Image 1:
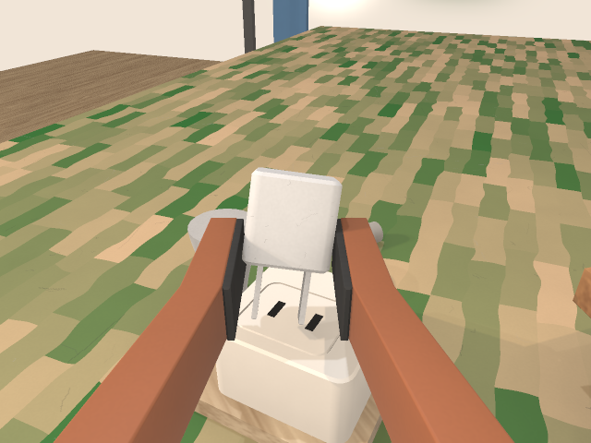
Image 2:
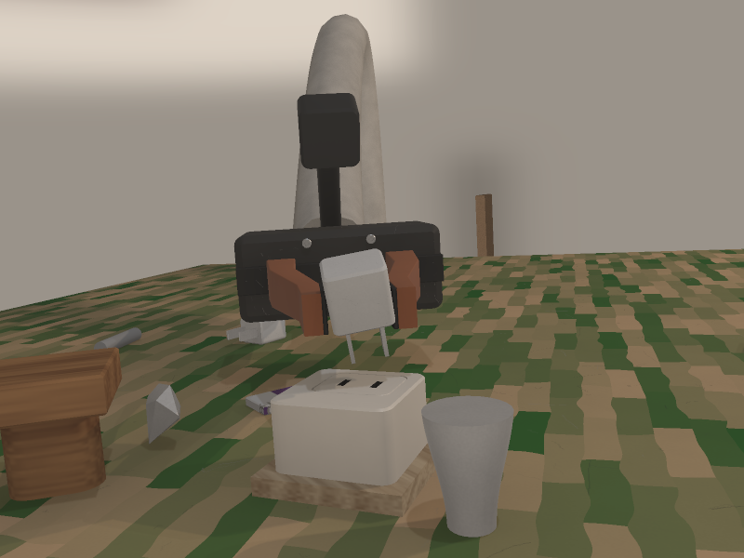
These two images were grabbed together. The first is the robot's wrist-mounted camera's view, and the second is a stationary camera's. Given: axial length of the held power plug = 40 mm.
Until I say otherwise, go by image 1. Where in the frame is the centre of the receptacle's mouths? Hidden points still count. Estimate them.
(295, 315)
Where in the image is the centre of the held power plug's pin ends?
(277, 318)
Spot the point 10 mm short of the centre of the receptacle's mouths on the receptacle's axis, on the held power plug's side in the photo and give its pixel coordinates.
(295, 288)
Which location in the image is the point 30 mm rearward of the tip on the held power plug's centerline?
(292, 210)
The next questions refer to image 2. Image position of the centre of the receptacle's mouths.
(360, 383)
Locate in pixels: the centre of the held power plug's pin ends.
(369, 356)
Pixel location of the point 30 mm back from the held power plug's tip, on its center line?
(356, 286)
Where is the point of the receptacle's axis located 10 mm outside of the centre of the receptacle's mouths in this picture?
(358, 356)
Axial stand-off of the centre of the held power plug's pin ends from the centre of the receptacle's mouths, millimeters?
7.4 mm
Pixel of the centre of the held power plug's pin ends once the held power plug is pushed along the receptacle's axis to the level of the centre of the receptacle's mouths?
(370, 375)
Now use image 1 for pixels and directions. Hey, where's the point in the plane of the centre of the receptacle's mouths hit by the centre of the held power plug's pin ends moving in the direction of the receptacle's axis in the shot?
(278, 338)
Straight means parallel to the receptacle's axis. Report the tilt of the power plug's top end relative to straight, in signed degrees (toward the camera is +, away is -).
-19.8°
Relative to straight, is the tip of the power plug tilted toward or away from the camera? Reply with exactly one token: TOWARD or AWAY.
TOWARD
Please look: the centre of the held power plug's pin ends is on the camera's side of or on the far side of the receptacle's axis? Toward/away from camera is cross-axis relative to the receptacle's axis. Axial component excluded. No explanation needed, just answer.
Camera's side
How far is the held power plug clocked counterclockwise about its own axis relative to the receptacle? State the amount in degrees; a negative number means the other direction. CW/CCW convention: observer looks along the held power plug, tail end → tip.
28.1
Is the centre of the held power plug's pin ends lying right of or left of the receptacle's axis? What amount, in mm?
Left, 5.0 mm
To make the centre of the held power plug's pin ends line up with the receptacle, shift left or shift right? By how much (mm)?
Right, 5.0 mm
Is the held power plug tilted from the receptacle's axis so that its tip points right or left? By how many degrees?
Left, 8.0°
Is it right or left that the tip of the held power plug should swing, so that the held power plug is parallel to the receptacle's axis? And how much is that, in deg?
Right, 8.0°
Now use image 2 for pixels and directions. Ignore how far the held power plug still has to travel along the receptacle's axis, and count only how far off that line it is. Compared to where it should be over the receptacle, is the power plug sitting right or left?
right
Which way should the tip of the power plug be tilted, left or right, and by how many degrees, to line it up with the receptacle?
Left, 6.1 degrees
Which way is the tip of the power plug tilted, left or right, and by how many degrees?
Right, 6.1 degrees
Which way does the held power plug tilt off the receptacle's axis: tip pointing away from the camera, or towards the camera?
Away
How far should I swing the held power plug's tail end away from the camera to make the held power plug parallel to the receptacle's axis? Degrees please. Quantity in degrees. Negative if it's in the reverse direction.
20.5
